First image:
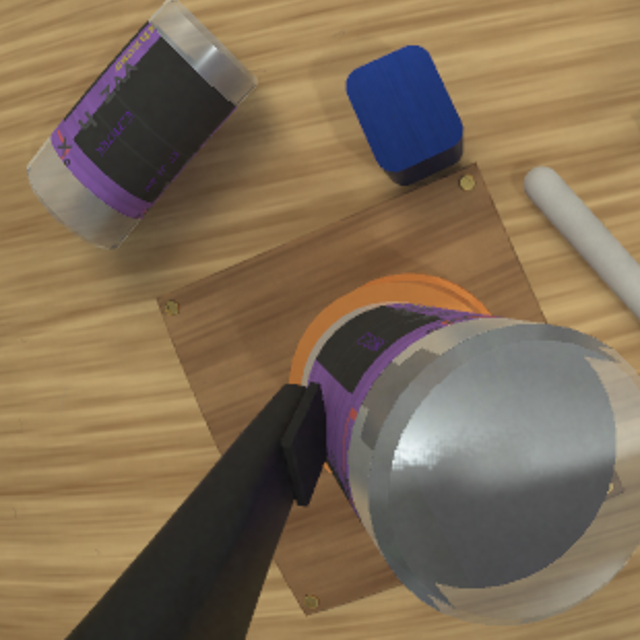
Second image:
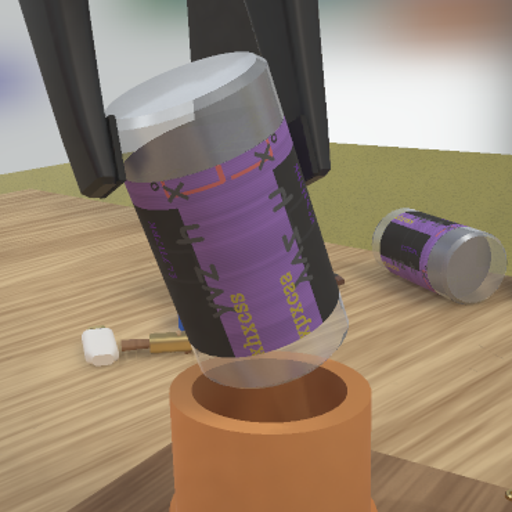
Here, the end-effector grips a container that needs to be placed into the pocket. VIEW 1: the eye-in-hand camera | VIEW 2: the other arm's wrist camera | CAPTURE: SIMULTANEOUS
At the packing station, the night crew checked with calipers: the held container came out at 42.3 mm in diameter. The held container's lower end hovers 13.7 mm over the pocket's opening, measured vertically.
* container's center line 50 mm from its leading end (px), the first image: (465, 442)
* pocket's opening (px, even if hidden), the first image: (399, 394)
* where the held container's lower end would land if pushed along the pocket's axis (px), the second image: (274, 391)
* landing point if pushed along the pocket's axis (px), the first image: (398, 383)
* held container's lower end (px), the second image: (273, 344)
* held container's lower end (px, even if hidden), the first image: (392, 392)
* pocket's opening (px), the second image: (268, 387)
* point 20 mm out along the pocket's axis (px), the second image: (266, 320)
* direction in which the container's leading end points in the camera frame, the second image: [0.36, 0.85, 0.38]
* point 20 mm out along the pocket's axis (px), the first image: (390, 409)
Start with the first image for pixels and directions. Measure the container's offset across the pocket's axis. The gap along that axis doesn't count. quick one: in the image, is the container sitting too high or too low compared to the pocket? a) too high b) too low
a
